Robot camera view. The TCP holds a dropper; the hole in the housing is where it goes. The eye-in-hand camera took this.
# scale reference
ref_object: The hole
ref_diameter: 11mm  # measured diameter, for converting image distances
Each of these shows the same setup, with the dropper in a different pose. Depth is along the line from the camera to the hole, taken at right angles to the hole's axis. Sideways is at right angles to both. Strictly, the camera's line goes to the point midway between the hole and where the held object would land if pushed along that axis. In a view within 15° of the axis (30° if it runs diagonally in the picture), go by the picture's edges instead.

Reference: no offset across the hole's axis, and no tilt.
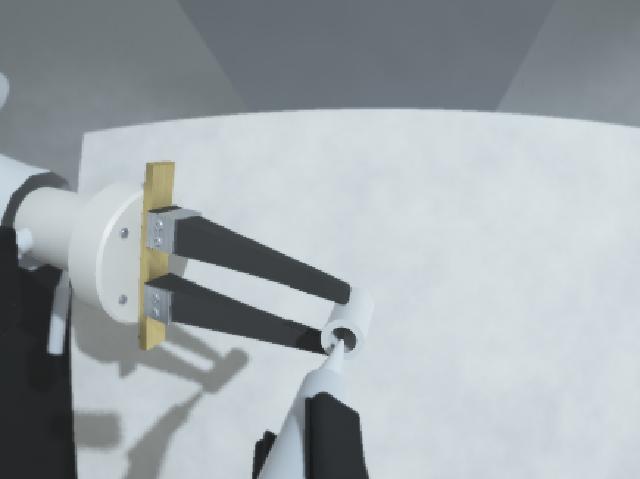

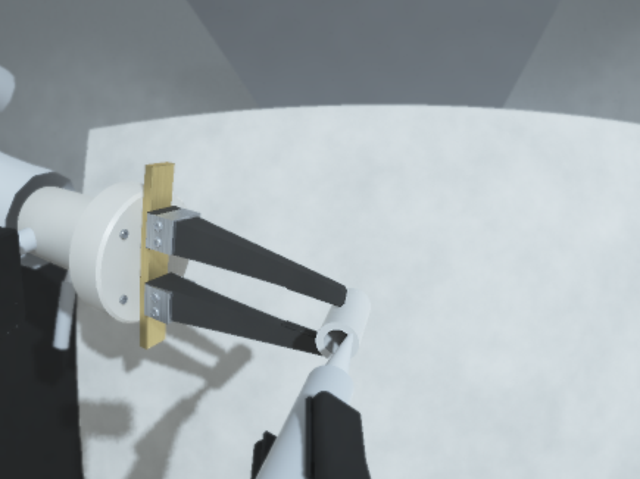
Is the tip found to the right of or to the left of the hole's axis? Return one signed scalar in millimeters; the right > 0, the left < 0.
4

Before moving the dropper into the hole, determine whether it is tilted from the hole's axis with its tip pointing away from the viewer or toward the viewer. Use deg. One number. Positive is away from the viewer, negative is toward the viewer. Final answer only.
-1.8

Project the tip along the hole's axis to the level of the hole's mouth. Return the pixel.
(351,333)

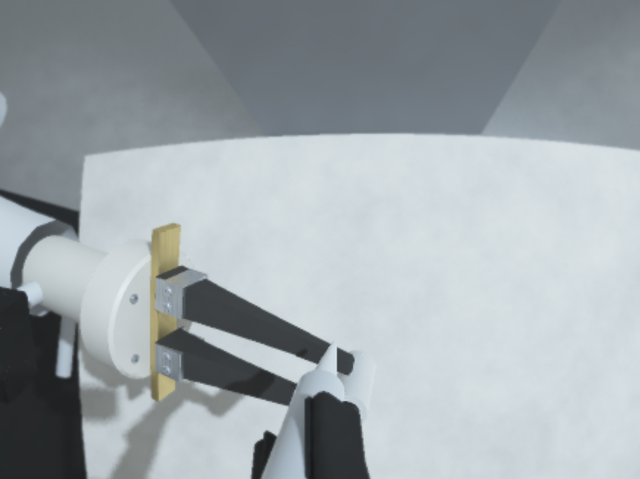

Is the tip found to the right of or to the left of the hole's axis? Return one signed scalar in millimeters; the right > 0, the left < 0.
-12

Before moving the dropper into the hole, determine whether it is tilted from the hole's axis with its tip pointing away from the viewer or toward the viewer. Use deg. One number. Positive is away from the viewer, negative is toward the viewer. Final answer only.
3.0

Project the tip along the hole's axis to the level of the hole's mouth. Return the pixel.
(334,343)

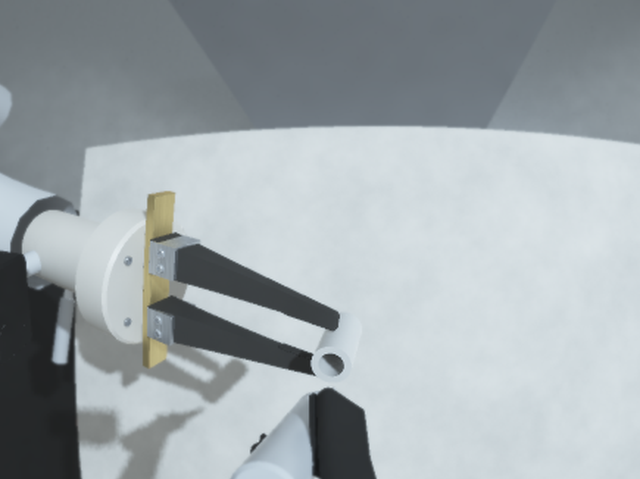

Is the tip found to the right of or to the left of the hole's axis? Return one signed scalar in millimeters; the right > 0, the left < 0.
4

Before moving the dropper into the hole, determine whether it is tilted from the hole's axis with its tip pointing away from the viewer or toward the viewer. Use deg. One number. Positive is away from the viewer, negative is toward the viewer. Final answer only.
17.2

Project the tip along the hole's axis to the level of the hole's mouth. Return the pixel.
(339,372)

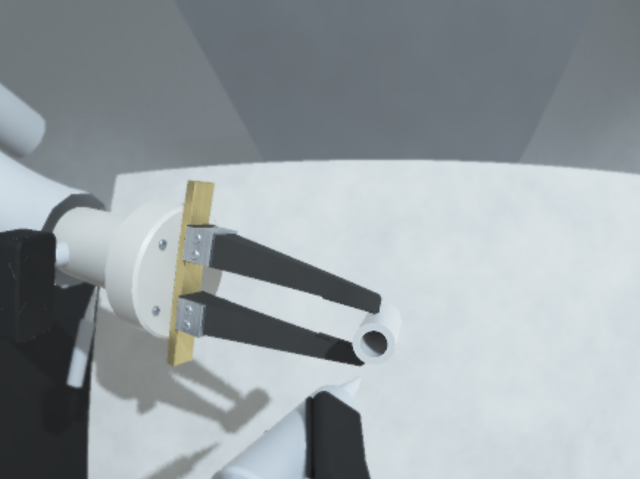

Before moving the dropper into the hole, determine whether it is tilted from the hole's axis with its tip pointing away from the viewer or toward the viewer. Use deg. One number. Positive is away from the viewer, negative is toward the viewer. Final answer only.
2.7

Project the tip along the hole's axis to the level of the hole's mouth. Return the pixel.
(362,371)

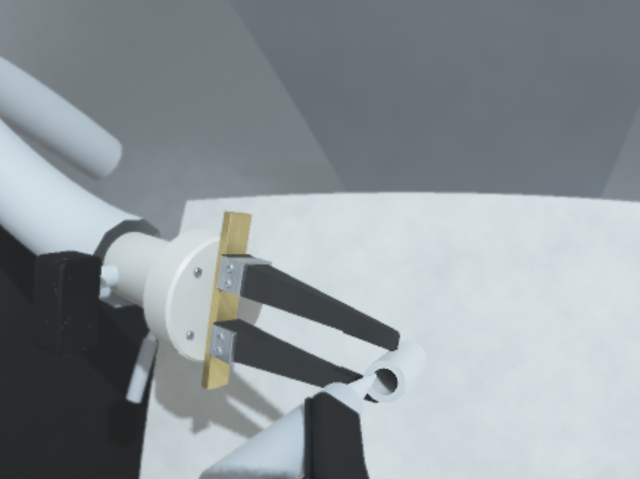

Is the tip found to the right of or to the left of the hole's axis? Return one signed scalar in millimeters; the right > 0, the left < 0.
-3

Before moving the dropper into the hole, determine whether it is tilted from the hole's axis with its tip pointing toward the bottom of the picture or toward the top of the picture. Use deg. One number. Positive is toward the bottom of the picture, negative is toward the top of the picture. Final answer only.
0.0

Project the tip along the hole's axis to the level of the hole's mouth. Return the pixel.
(376,373)
